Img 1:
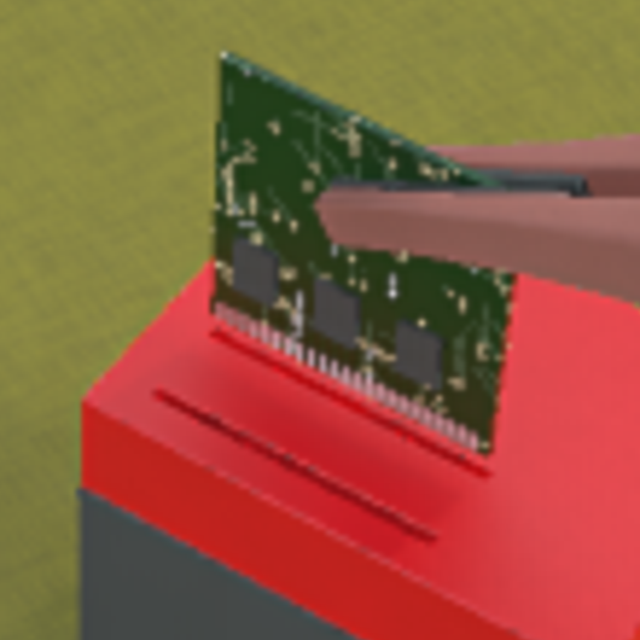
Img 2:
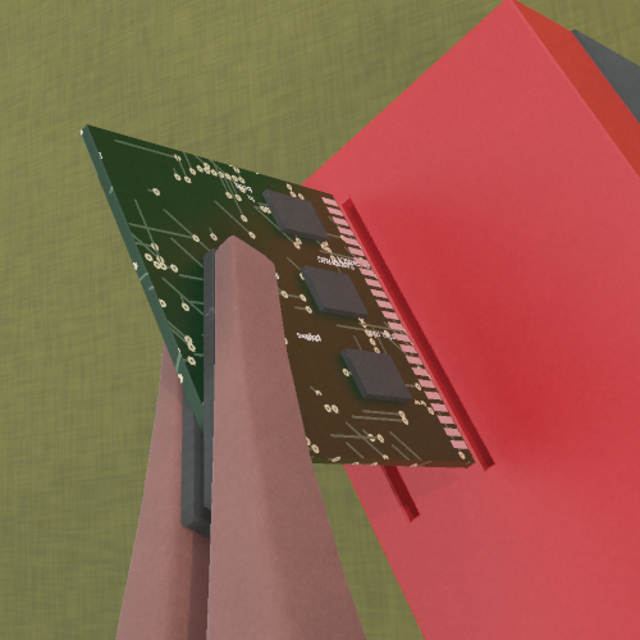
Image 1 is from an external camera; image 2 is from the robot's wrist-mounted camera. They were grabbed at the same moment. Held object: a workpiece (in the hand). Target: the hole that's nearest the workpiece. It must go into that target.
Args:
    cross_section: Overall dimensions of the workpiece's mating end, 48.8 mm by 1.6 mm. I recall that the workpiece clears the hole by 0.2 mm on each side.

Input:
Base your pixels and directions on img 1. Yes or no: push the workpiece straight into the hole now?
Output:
Yes. It's lined up and straight, so push it straight in.
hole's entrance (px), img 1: [347, 401]
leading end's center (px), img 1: [349, 383]
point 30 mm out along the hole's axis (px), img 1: [359, 263]
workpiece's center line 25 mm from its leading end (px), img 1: [359, 268]
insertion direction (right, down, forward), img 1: [0.02, 0.58, 0.81]
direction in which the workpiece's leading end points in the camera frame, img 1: [0.02, 0.58, 0.81]
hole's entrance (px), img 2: [411, 324]
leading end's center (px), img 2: [396, 321]
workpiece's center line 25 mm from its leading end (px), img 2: [291, 303]
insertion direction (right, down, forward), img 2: [0.69, 0.18, 0.70]
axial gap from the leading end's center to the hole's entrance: 4 mm
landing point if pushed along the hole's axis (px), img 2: [411, 324]
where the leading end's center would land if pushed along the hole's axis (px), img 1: [347, 401]
